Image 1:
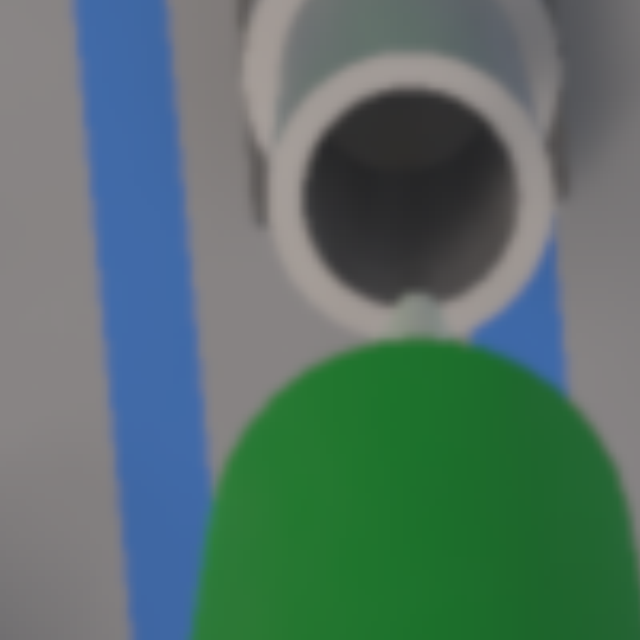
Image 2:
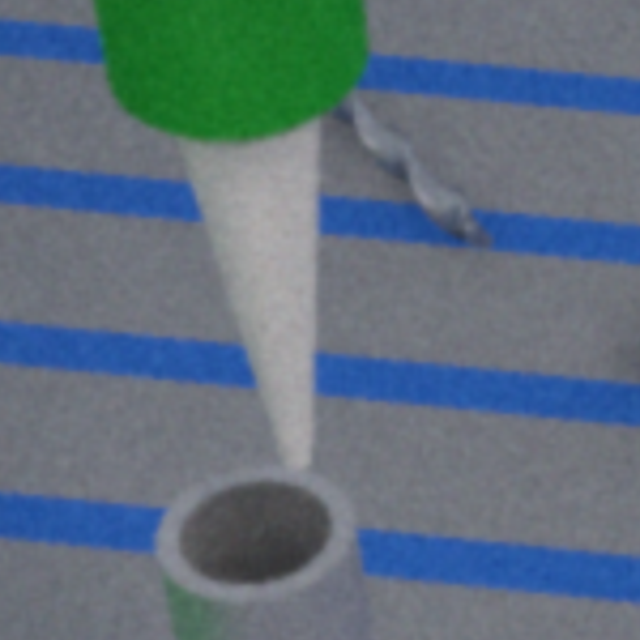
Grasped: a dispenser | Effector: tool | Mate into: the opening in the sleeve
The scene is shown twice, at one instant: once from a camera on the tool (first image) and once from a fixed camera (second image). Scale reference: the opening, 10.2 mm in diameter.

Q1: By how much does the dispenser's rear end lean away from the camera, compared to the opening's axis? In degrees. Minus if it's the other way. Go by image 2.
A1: -1.4
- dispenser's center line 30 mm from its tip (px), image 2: (242, 89)
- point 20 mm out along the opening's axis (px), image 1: (418, 299)

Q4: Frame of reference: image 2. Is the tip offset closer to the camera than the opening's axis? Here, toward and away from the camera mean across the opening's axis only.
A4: yes

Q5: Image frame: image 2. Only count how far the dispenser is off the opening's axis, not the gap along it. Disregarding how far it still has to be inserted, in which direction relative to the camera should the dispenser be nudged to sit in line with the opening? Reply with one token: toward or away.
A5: away
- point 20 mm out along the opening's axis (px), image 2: (210, 297)
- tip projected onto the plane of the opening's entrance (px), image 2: (310, 535)
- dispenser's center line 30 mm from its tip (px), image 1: (419, 533)

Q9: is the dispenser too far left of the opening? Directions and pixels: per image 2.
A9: no
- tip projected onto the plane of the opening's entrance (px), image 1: (414, 280)
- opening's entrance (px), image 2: (255, 532)
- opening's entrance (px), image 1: (410, 197)
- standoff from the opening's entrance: 7 mm
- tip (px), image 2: (297, 459)
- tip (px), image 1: (417, 314)
